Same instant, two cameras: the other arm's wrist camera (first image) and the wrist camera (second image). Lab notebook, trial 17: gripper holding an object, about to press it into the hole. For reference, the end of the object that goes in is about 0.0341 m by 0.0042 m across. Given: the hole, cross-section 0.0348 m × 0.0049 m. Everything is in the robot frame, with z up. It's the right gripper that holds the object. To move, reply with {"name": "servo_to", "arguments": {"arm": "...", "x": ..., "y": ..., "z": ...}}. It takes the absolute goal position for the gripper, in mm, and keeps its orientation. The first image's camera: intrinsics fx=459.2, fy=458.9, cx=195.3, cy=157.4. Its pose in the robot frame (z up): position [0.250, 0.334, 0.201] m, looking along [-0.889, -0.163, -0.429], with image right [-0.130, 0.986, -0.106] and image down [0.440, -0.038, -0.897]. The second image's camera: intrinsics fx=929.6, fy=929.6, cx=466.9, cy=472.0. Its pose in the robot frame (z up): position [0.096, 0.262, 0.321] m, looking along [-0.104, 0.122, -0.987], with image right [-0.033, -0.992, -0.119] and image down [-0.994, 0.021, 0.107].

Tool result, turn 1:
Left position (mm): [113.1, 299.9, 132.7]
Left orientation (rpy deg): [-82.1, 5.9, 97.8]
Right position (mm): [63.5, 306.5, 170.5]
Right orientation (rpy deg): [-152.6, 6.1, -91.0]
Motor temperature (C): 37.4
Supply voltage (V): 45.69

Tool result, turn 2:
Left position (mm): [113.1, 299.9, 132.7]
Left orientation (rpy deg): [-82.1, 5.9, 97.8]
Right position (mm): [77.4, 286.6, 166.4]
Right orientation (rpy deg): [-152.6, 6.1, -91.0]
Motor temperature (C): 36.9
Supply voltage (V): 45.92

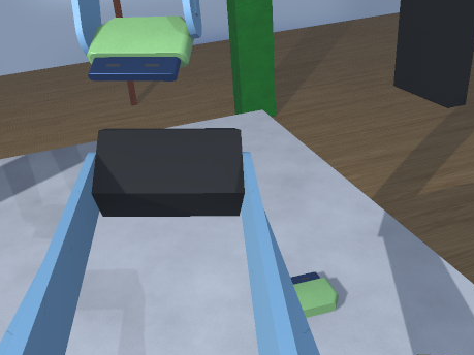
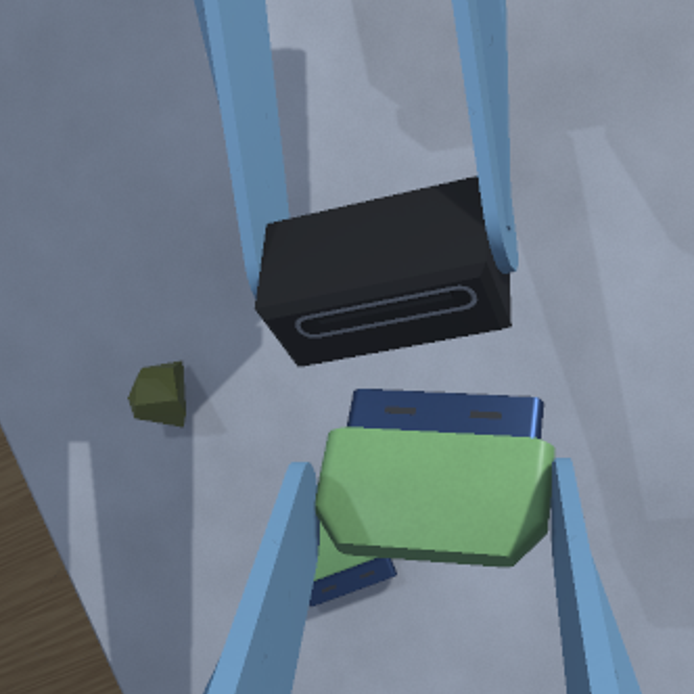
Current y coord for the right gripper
286.6 mm
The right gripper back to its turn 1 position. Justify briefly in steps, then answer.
Now at [77.4, 286.6, 166.4]
Move by [-13.9, 19.9, 4.1]
x: 77.4 - 13.9 = 63.5
y: 286.6 + 19.9 = 306.5
z: 166.4 + 4.1 = 170.5
Final answer: {"name": "servo_to", "arguments": {"arm": "right", "x": 63.5, "y": 306.5, "z": 170.5}}
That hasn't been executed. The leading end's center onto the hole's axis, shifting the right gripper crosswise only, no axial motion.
{"name": "servo_to", "arguments": {"arm": "right", "x": 74.7, "y": 299.5, "z": 163.7}}
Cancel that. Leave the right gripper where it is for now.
{"name": "servo_to", "arguments": {"arm": "right", "x": 77.4, "y": 286.6, "z": 166.4}}
